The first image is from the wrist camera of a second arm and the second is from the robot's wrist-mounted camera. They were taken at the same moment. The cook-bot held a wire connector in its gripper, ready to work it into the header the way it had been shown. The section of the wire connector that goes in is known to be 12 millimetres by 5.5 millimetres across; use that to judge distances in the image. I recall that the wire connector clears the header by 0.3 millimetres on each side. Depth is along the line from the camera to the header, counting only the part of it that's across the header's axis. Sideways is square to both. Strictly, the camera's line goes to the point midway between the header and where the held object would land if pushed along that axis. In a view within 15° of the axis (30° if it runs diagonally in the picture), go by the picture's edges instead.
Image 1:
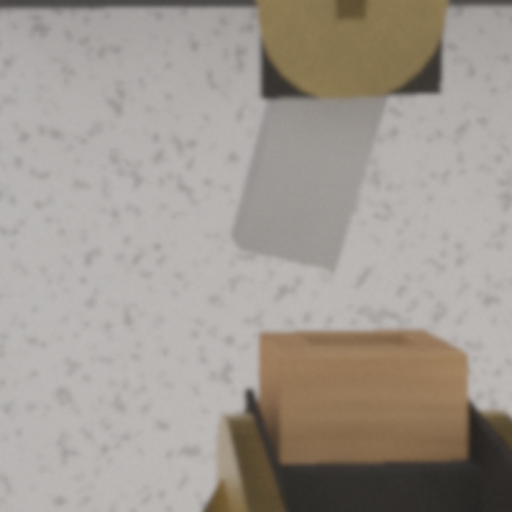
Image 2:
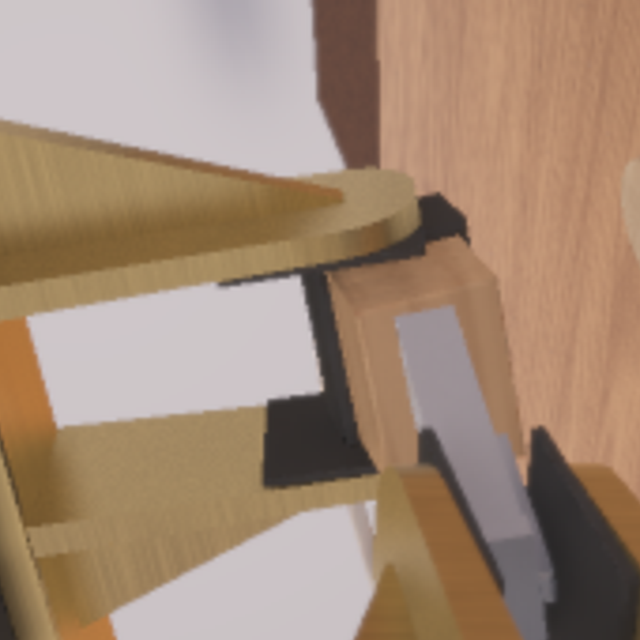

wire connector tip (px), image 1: (281, 254)
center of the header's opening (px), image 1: (357, 340)
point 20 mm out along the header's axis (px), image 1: (359, 177)
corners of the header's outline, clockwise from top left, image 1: (301, 336), (400, 335), (415, 344), (312, 346)
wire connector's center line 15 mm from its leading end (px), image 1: (316, 131)
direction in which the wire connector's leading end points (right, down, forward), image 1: [-0.23, 0.94, 0.24]
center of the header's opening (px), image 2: (443, 387)
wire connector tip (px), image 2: (431, 356)
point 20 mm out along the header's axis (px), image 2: (512, 482)
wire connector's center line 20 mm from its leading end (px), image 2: (476, 508)
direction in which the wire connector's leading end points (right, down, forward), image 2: [0.02, -0.55, 0.83]
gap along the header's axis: 11.1 mm
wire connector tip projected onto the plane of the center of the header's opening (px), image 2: (397, 311)
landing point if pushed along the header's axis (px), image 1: (281, 347)
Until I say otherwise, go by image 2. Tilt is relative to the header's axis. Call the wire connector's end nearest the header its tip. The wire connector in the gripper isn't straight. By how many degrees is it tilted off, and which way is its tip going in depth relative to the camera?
10°, tip toward the camera
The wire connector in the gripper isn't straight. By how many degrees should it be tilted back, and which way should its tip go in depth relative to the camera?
10°, tip away from the camera
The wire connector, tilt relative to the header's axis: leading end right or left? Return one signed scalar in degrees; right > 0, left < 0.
13
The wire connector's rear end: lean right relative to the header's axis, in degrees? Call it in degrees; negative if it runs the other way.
-13
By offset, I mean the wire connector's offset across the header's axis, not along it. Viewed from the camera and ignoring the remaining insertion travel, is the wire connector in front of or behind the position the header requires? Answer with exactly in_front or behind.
in_front
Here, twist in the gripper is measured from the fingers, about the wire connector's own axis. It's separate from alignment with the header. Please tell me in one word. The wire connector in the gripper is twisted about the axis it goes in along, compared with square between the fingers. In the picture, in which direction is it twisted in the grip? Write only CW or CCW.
CCW
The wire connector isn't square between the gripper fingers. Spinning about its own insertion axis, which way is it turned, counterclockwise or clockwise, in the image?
counterclockwise
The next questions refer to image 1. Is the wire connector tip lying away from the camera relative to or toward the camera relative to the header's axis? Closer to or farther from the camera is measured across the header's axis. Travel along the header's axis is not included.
toward
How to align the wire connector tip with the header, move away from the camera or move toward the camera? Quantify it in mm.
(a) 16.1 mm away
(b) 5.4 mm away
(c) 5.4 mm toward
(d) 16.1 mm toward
b
